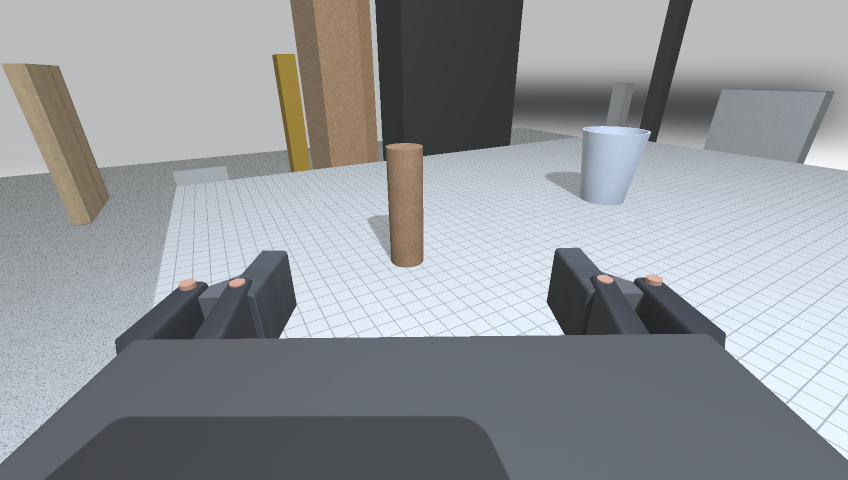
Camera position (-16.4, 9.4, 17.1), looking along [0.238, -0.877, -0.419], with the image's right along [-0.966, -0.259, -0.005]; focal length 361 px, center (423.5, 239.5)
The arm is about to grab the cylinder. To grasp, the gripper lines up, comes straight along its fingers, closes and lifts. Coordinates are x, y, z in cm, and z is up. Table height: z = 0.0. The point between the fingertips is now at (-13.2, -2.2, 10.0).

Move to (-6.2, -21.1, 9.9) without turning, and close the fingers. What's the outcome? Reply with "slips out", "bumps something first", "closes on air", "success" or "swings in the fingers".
success
